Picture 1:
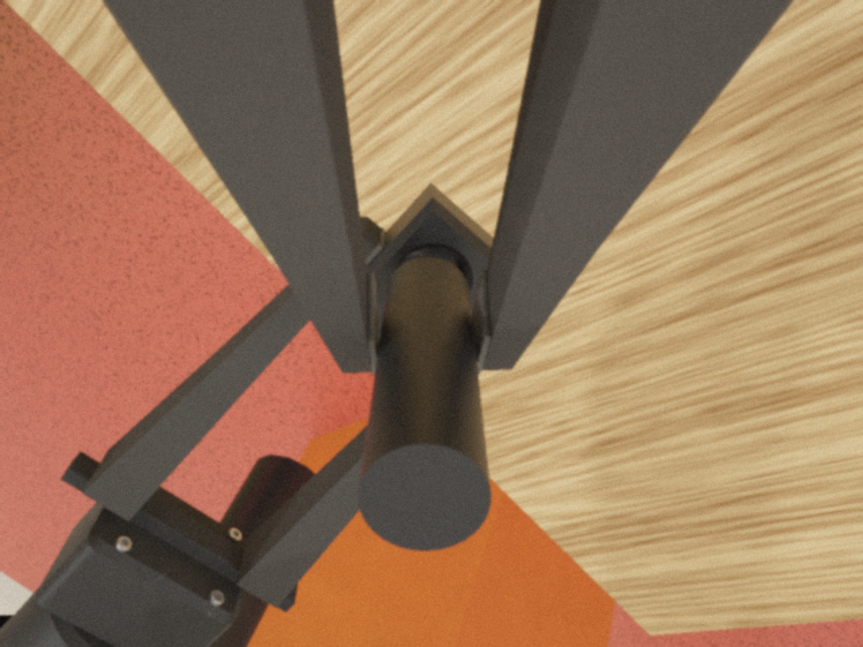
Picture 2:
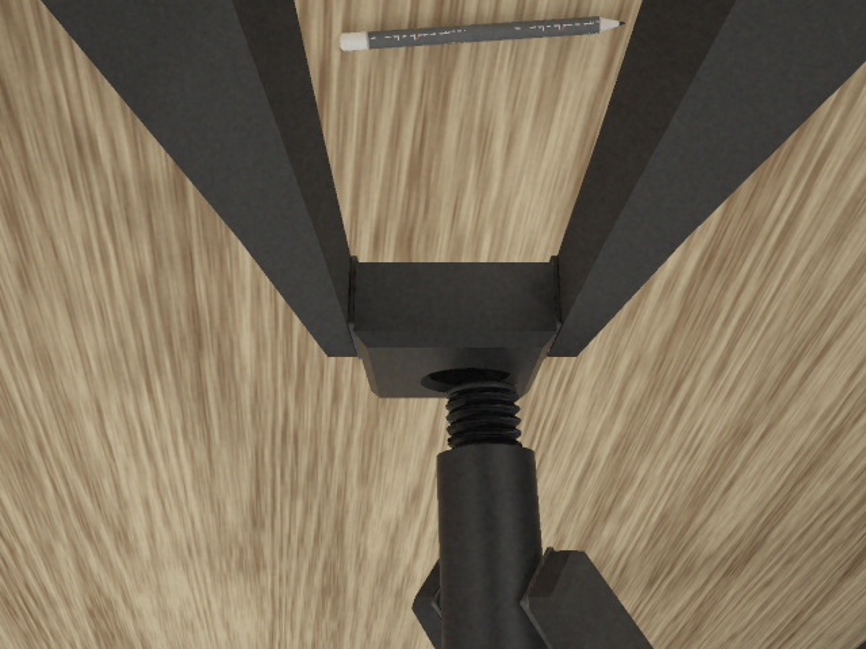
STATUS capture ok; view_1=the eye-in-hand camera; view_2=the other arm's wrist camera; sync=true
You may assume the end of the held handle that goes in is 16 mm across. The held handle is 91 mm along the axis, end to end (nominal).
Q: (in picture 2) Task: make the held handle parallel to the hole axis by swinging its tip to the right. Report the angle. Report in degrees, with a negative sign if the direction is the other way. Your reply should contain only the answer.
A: 2
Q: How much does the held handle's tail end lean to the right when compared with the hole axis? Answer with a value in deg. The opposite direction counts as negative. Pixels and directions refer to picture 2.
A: 2
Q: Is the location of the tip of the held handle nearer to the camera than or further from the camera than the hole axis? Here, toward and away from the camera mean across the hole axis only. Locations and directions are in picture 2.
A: Further
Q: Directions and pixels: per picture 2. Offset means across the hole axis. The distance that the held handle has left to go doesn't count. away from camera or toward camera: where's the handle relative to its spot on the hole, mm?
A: away from camera, 1.0 mm
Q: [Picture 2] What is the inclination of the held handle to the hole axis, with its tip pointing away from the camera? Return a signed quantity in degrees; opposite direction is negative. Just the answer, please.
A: 1
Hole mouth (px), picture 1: (433, 280)
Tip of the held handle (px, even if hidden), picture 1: (428, 274)
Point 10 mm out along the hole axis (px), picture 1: (435, 296)
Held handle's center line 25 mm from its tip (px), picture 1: (427, 315)
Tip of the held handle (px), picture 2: (481, 390)
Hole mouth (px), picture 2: (468, 381)
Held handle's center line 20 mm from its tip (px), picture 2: (486, 485)
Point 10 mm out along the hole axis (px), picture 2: (469, 428)
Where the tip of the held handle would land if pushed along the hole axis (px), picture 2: (481, 382)
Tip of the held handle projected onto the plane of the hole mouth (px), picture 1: (428, 272)
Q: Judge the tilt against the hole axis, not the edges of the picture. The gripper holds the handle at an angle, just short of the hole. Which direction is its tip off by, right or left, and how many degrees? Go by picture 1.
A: Right, 2 degrees
